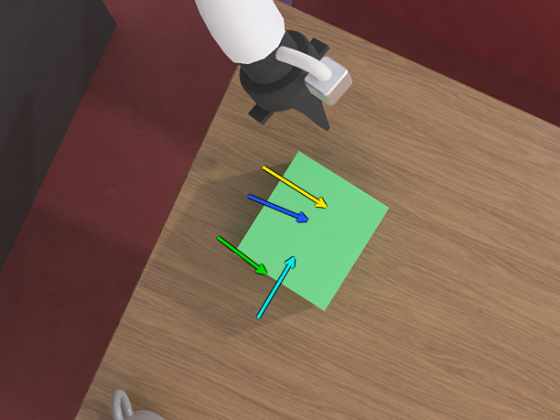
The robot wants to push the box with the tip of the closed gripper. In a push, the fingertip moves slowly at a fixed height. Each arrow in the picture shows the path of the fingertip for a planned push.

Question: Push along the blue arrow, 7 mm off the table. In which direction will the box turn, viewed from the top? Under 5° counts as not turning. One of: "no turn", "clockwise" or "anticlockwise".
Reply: clockwise
